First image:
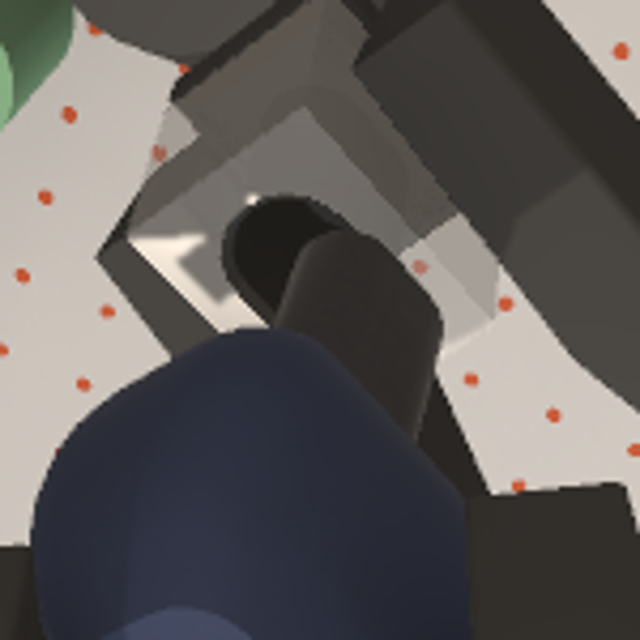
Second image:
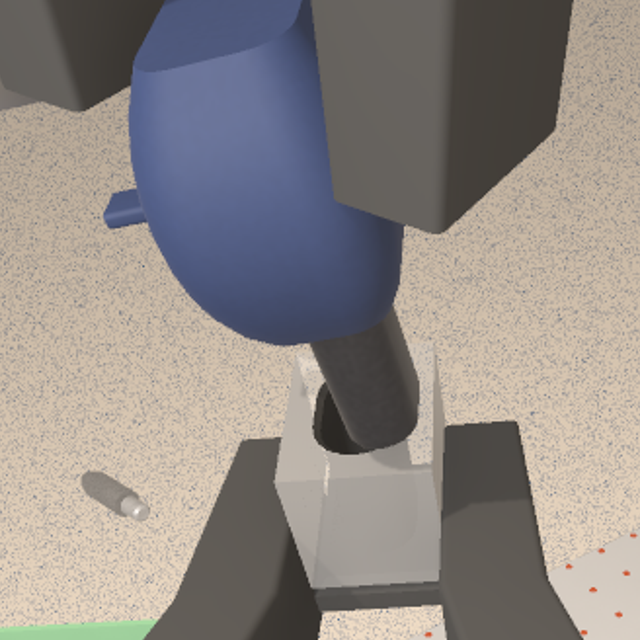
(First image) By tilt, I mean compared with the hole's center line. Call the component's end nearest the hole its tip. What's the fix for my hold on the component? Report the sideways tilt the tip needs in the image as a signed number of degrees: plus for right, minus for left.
-5°
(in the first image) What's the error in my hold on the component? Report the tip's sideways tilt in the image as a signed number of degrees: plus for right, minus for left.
5°
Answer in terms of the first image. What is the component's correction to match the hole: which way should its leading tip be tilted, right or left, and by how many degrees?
Left, 5 degrees
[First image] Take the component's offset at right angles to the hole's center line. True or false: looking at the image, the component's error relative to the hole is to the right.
True
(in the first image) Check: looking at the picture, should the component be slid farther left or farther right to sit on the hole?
Farther left
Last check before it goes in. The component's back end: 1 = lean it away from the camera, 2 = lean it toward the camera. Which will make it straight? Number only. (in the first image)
2
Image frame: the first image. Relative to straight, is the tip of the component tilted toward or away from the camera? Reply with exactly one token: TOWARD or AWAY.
TOWARD
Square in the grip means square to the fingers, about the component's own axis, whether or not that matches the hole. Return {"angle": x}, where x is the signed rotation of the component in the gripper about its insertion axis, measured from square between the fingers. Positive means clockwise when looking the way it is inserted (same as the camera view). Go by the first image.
{"angle": -32}
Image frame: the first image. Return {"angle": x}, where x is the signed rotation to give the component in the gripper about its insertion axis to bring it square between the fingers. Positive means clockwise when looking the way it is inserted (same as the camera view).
{"angle": 32}
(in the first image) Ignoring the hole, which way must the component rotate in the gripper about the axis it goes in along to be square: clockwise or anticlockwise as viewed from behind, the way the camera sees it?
clockwise
